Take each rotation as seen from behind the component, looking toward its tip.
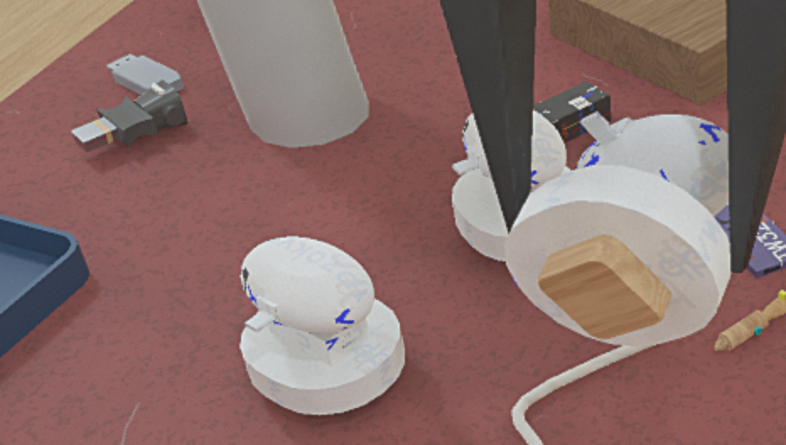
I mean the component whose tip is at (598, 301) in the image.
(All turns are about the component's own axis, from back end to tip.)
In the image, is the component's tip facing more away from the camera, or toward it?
toward
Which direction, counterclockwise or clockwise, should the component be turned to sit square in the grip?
counterclockwise
